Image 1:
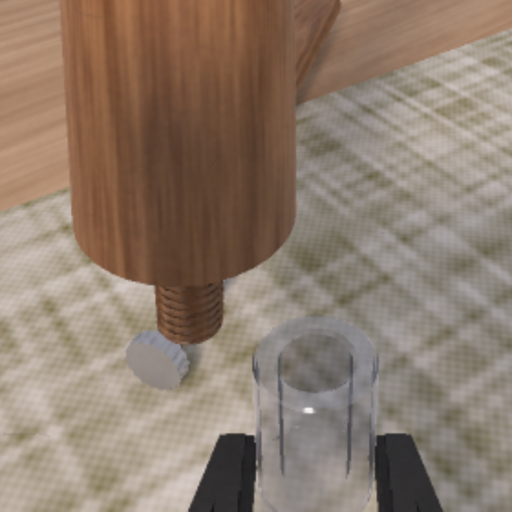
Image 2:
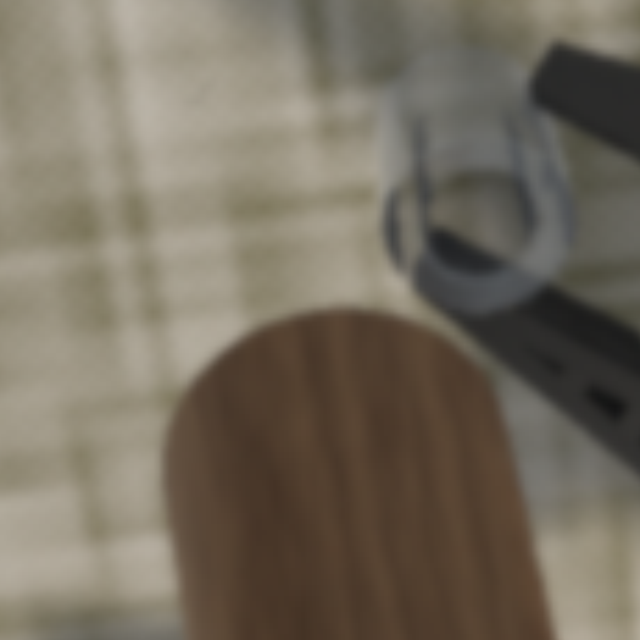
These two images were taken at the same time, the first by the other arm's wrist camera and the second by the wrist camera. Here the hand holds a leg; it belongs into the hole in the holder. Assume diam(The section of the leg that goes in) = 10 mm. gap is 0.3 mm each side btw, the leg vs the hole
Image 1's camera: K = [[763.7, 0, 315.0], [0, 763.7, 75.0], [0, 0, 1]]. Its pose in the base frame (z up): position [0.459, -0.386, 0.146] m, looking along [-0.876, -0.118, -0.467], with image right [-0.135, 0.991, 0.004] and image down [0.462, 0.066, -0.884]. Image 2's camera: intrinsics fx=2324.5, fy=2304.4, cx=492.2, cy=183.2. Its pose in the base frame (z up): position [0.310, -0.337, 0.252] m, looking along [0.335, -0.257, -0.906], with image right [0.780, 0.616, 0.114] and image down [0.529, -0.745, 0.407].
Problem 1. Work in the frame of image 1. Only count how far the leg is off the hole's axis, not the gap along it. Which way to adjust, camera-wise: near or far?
Near.
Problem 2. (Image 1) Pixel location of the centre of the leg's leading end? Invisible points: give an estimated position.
(190, 320)
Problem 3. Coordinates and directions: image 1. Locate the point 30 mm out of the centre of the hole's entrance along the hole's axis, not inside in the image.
(315, 177)
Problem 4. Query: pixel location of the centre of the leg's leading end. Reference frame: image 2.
(316, 354)
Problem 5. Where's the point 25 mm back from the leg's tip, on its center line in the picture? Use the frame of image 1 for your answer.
(186, 185)
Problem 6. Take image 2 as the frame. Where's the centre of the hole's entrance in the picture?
(479, 226)
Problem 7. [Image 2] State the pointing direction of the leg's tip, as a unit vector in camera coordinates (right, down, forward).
[-0.15, -0.37, 0.92]
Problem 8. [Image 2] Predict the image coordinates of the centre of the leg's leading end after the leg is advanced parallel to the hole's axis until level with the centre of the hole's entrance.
(316, 352)
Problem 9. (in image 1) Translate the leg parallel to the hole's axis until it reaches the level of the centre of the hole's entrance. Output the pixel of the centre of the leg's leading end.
(190, 323)
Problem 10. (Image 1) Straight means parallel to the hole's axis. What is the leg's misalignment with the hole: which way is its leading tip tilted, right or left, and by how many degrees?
Left, 3 degrees
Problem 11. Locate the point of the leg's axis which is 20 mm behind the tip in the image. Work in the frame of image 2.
(335, 457)
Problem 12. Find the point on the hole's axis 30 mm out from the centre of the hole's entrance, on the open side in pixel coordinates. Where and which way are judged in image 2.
(504, 377)
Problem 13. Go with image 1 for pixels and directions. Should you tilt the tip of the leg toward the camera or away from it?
toward
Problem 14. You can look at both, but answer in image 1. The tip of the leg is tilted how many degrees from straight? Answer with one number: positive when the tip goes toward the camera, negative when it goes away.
-4°
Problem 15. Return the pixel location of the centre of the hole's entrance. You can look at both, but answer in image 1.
(315, 358)
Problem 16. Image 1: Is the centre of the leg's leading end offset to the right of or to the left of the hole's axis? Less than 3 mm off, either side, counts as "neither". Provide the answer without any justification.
left
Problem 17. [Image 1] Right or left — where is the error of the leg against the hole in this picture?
Left
